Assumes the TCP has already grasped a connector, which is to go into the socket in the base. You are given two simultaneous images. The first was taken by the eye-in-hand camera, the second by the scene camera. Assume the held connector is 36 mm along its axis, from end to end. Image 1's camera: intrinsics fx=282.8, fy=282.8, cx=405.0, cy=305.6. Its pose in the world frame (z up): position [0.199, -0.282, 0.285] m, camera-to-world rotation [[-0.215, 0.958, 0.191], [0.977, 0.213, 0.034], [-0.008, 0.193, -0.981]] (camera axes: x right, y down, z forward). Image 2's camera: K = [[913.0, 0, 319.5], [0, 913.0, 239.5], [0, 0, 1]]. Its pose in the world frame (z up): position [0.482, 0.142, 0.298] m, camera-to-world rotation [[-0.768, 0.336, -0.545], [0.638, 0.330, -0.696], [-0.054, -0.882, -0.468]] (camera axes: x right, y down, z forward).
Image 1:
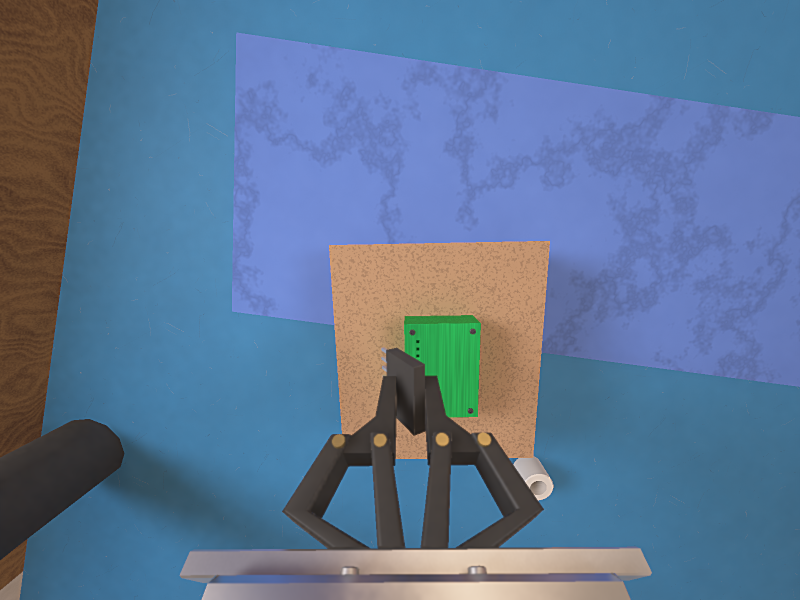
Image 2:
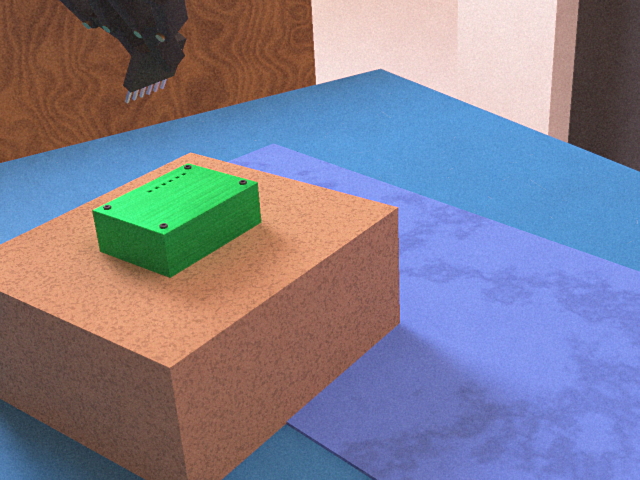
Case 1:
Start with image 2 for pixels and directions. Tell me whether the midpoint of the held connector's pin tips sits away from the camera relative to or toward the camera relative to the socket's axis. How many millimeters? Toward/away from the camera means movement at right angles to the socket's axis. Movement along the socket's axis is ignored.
away, 22 mm
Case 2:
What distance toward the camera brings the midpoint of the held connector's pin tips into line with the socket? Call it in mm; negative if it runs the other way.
22
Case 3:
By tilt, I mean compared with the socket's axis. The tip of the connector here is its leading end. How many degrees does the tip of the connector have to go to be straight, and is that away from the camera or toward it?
24°, toward the camera
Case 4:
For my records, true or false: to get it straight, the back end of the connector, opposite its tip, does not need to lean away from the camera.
False
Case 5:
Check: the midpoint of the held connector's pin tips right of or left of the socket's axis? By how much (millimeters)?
left, 5 mm
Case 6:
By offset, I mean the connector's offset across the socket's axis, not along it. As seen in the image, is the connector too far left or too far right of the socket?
Too far left
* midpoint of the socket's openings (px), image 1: (418, 359)
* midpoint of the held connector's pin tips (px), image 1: (383, 371)
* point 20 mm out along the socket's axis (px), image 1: (419, 372)
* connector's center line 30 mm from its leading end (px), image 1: (413, 395)
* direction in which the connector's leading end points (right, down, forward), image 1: [-0.50, -0.15, 0.85]
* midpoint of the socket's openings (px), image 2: (166, 182)
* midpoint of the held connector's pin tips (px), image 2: (144, 95)
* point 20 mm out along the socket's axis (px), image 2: (161, 147)
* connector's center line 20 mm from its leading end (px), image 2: (153, 66)
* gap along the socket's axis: 42 mm
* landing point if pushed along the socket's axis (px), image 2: (155, 168)
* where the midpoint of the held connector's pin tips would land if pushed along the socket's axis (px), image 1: (388, 345)
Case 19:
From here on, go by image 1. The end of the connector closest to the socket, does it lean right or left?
It leans left.
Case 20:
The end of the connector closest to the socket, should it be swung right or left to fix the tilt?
It should be swung right.
